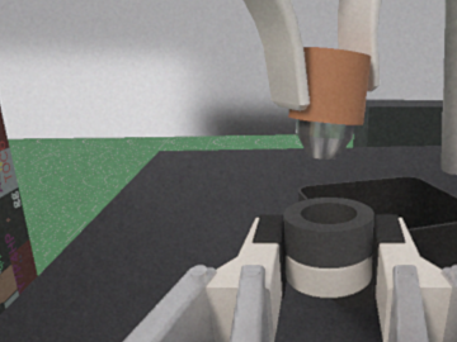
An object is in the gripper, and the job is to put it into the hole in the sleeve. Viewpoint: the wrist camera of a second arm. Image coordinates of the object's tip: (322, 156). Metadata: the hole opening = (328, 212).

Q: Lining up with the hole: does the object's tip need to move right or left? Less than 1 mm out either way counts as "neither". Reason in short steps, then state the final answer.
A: Tip at (322, 156), hole at (328, 212)
Gap along the axis ≈ 20.4 mm
Pushed straight in, it lands at (322, 214)
Its miss has a component of 6.4 px left
Scale that way ≈ 2.93 px/mm
Offset = 6.4 / 2.93 = 2.2 mm
Answer: right
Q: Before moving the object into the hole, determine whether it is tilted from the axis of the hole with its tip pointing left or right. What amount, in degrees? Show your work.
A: Tip at (322, 156)
30 mm back along its center line: (331, 61)
If it were straight, that would be at (321, 60)
The difference has a component of 10.1 px right
At about 3.27 px/mm, that's 10.1 / 3.27 = 3.1 mm
Its tail end leans asin(3.1 / 30) = 6° that way, so its tip points left
Answer: 6° left
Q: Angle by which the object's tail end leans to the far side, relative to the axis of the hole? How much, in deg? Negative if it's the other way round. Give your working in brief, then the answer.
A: If it were straight, the object would be seen about 76° from end-on
It's seen about 81° from end-on
Its tail end leans 81 - 76 = 5° to the far side, so its tip points to the near side
Answer: 5
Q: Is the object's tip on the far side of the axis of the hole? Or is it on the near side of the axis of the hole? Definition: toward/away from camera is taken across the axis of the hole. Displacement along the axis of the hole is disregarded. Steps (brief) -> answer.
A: Tip at (322, 156), hole at (328, 212)
Gap along the axis ≈ 20.4 mm
Pushed straight in, it lands at (322, 214)
Its miss has a component of 2.1 px to the near side
Scale that way ≈ 1.11 px/mm
Offset = 2.1 / 1.11 = 1.9 mm
Answer: near side
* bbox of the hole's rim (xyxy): [300, 202, 357, 224]
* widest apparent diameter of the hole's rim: 57 px
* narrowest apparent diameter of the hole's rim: 21 px
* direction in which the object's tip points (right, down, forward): [-0.10, 0.98, 0.20]
